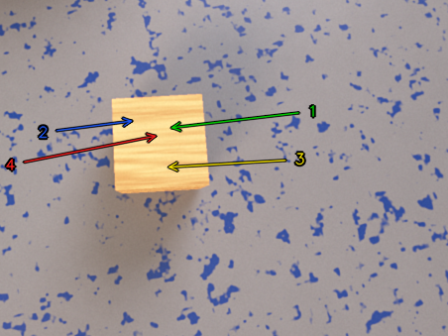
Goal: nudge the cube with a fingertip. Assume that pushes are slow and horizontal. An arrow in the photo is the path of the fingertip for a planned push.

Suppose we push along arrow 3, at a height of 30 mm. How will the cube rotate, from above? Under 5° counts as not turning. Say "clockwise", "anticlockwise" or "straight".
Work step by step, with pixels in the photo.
The push goes from (285, 160) to (169, 167).
In the photo, it goes mostly left.
The center of mass is at (159, 147).
The push's line passes below the center of mass.
Pushing left, below the center of mass, turns it clockwise.
Answer: clockwise
